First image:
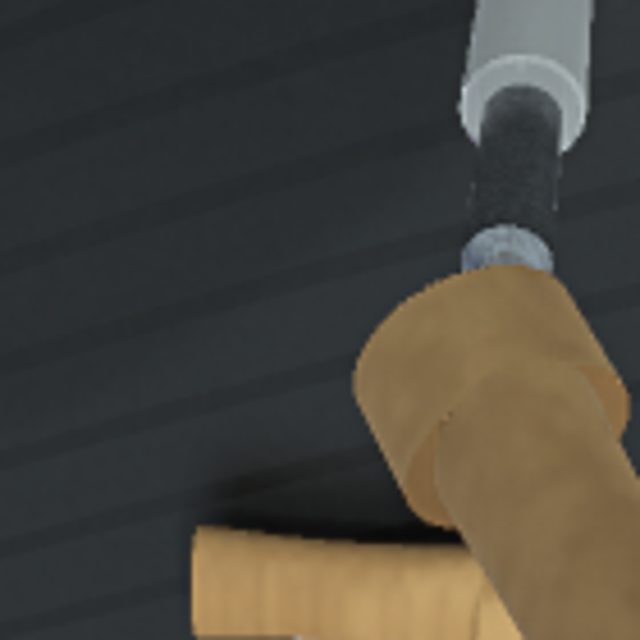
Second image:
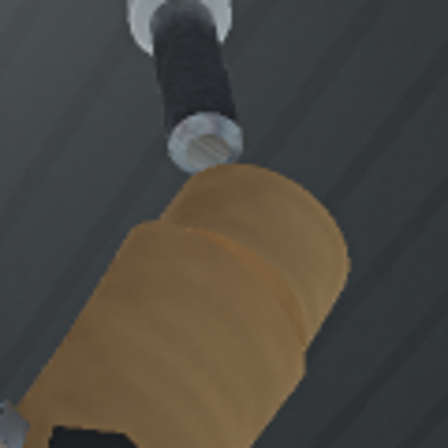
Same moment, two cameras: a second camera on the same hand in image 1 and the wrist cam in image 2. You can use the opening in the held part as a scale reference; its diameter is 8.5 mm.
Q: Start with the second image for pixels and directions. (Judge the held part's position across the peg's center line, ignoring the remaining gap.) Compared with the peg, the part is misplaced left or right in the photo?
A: Right
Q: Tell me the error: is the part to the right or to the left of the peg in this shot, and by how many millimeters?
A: To the right, 4 millimeters
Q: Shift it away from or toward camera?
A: Toward
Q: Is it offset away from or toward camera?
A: Away
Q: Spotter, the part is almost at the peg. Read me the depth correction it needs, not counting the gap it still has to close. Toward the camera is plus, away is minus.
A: +1 mm
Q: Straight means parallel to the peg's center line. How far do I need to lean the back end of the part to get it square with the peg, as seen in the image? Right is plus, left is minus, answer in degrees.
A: 31°
